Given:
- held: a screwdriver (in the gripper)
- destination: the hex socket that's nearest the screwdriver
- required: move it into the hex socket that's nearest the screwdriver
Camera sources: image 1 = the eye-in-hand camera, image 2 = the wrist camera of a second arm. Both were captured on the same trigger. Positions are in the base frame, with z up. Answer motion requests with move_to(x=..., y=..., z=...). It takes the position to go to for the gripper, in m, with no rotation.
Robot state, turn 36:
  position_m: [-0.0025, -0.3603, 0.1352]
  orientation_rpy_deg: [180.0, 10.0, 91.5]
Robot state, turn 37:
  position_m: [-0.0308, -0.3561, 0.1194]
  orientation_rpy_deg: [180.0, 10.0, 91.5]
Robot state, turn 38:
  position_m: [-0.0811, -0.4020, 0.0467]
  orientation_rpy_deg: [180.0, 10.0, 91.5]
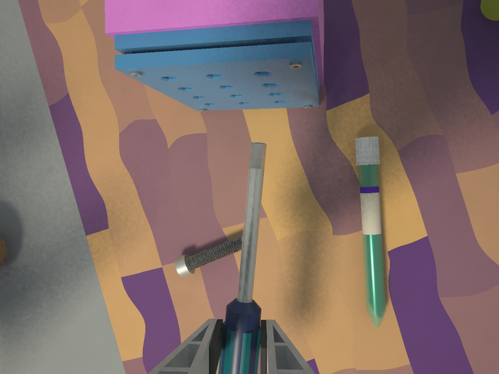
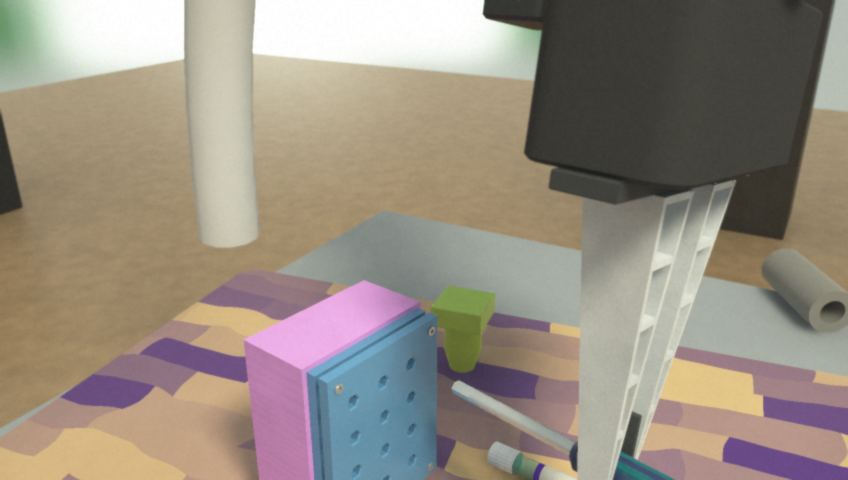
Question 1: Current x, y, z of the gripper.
[-0.0811, -0.4020, 0.0467]

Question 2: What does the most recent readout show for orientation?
[180.0, 10.0, 91.5]

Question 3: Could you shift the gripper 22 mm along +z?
move_to(x=-0.0811, y=-0.4020, z=0.0687)

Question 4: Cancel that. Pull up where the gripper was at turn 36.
[-0.0025, -0.3603, 0.1352]
